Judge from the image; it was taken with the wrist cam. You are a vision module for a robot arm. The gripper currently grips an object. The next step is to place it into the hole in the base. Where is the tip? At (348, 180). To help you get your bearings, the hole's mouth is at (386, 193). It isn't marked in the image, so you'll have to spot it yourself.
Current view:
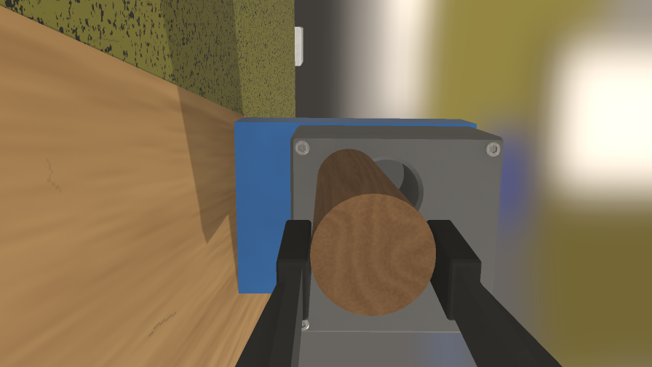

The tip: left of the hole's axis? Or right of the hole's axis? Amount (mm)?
17 mm left
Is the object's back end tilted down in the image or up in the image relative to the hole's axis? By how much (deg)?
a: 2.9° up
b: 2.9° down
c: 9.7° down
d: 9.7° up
a
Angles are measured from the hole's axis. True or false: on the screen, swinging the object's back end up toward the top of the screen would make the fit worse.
True
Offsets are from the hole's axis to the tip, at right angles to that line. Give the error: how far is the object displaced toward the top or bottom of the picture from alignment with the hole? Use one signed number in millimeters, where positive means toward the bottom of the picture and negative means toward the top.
-7 mm
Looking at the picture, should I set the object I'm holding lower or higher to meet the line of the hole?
lower
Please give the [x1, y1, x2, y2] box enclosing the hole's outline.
[353, 160, 419, 225]
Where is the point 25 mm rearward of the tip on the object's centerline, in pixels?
(351, 188)
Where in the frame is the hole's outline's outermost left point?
(352, 193)
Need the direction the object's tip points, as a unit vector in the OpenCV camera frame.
[0.00, -0.15, 0.99]
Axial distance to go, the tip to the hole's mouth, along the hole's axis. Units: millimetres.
Can't tell exactly when looking along the axis: about 0 to 11 mm. A side view would help.
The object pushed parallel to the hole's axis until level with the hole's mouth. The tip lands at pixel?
(348, 178)
